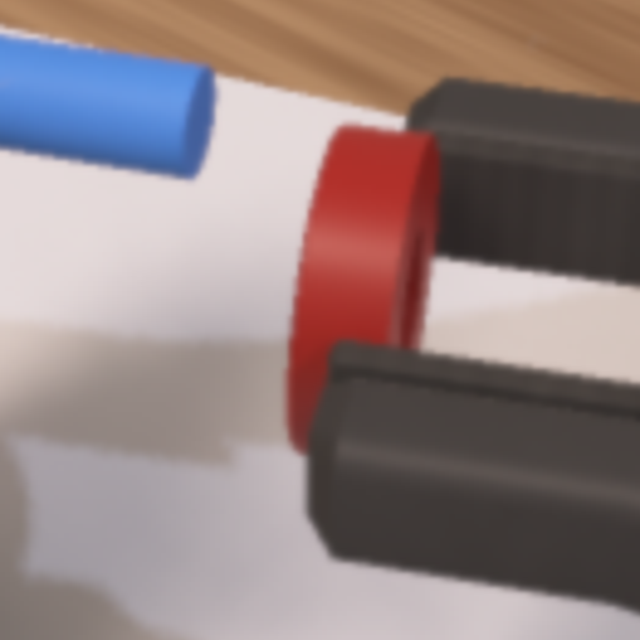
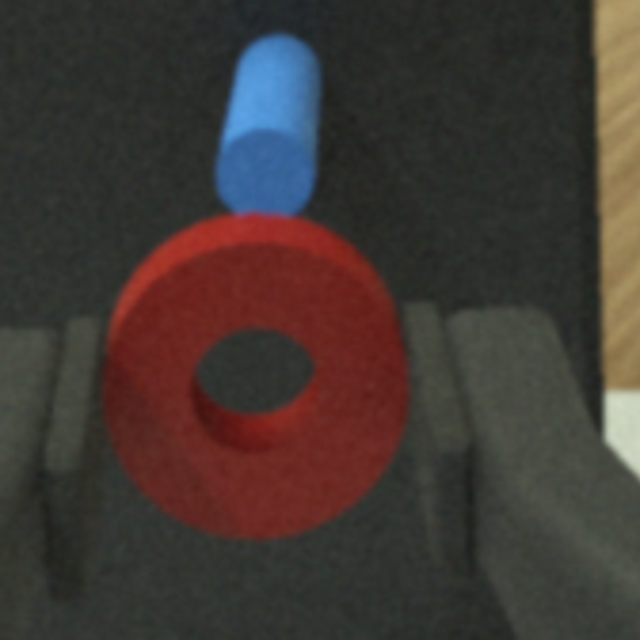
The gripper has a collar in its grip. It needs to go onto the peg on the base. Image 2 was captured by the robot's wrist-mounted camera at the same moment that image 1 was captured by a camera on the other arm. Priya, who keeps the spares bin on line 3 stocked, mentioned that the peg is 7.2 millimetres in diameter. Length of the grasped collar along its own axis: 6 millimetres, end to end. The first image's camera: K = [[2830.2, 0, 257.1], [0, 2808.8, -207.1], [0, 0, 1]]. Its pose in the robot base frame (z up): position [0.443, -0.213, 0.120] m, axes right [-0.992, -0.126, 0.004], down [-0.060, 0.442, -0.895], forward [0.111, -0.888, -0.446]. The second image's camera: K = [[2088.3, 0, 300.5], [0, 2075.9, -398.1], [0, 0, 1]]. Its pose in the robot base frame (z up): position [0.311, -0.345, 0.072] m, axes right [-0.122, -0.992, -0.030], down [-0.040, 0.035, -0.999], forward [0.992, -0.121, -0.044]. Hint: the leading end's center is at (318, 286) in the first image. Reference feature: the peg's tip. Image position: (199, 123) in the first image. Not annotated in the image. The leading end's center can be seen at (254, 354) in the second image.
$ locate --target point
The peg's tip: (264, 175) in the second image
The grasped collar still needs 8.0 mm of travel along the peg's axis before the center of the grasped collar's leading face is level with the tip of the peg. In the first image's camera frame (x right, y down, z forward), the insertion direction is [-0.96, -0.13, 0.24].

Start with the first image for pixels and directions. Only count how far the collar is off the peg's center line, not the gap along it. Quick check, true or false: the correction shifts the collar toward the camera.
True

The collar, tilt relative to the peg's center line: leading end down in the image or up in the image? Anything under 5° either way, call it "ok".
ok

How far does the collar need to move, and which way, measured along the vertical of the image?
8.8 mm toward the top

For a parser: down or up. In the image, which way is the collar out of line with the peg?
down

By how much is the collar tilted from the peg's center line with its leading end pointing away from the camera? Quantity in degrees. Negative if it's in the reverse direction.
-4

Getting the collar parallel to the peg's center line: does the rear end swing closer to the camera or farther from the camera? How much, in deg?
4° closer
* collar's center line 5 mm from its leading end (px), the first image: (397, 298)
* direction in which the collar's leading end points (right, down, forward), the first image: [-0.98, -0.11, 0.18]
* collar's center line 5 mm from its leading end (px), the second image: (255, 385)
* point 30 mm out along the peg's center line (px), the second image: (242, 333)
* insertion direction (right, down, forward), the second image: [0.03, -0.04, 1.00]
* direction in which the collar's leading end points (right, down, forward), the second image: [-0.04, -0.06, 1.00]
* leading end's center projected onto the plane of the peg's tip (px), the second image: (260, 311)
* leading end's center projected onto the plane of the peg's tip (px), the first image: (197, 265)
